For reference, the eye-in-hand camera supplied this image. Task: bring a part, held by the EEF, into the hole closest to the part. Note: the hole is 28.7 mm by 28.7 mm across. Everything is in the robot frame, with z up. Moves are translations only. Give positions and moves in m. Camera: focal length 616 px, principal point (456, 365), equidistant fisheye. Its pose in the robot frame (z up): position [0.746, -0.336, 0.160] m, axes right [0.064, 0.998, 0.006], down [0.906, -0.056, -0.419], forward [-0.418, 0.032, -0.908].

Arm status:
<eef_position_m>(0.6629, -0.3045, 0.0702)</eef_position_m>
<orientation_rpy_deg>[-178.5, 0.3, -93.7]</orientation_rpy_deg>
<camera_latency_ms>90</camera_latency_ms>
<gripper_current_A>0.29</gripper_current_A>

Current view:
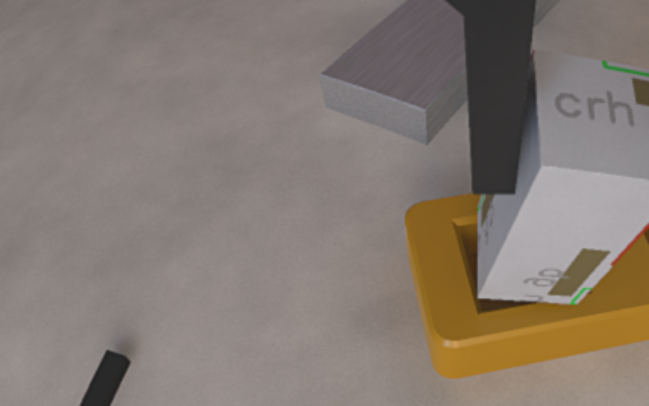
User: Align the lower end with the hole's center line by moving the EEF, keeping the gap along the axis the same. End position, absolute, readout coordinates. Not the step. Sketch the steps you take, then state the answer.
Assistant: Now at (0.6629, -0.3045, 0.0702)
Move by (-0.0040, -0.0006, 0.0000)
x: 0.6629 - 0.0040 = 0.6589
y: -0.3045 - 0.0006 = -0.3051
z: 0.0702 + 0.0000 = 0.0702
Answer: (0.6589, -0.3051, 0.0702)
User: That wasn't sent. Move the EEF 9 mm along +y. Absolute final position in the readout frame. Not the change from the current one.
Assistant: (0.6629, -0.2955, 0.0702)
